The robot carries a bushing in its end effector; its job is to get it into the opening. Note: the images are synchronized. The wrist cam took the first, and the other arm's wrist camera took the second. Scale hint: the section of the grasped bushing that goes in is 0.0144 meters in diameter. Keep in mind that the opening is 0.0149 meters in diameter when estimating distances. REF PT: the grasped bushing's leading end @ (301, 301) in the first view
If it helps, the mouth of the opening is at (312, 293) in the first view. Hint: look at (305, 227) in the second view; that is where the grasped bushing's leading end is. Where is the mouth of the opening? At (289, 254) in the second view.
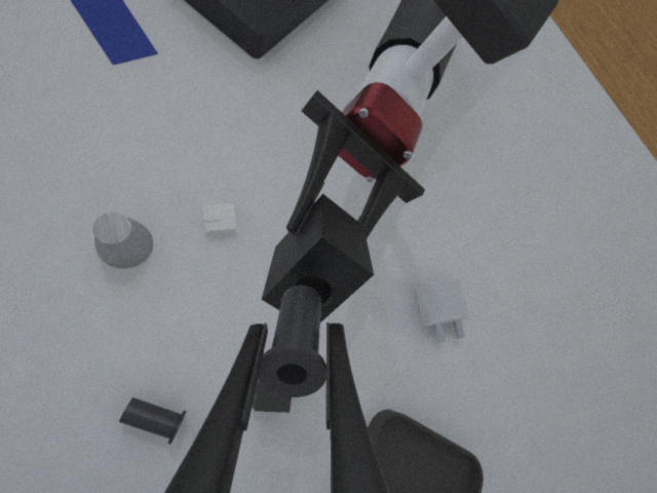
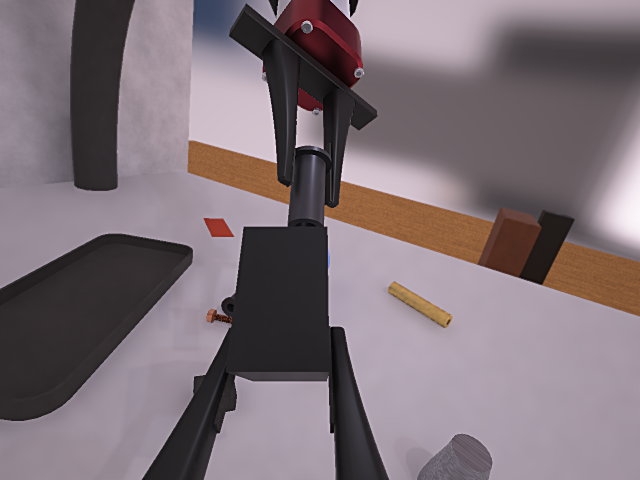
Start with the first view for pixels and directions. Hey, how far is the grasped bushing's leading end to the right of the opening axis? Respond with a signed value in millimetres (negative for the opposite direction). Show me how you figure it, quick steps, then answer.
Leading end at (301, 301), opening at (312, 293)
Gap along the axis ≈ 11.1 mm
Pushed straight in, it lands at (303, 283)
Its miss has a component of 10.1 px left
Scale that way ≈ 2.5 px/mm
Offset = 10.1 / 2.5 = 4.0 mm
Answer: -4.0
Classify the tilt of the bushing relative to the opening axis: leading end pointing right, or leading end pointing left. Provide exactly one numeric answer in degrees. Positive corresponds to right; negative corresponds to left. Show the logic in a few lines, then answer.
Leading end at (301, 301)
30 mm back along its center line: (293, 365)
If it were straight, that would be at (294, 368)
The difference has a component of 1.9 px left
At about 3.47 px/mm, that's 1.9 / 3.47 = 0.5 mm
Its rear end leans asin(0.5 / 30) = 1° that way, so its leading end points right
Answer: 1
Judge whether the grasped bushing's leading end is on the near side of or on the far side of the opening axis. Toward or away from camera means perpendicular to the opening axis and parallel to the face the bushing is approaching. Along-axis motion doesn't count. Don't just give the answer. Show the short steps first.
The first view: leading end at (301, 301), opening at (312, 293)
The second view: leading end at (305, 227), opening at (289, 254)
Let g be the gap along the axis, d the offset away from the first view's camera, and s the offset to the right in the first view
s ≈ -4.0 mm
In the first view it looks 3.2 mm out along the axis: 0.62 g + 0.79 d + 0.02 s = 3.2
In the second view it looks 11.0 mm out along the axis: 0.91 g - 0.36 d + 0.2 s = 11.0
Solving: g = 11.1 mm, d = -4.6 mm
Answer: near side
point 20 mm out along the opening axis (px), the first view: (310, 328)
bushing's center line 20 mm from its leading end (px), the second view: (308, 185)
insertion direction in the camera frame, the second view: [0.00, 0.89, -0.45]
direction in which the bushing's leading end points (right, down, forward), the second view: [-0.03, 0.90, -0.44]
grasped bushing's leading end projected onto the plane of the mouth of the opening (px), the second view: (305, 253)
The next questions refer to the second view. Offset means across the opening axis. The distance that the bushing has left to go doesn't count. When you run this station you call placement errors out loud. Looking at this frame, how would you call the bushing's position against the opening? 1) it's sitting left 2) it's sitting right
2
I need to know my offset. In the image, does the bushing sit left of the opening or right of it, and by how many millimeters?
Right of it, 5.8 mm
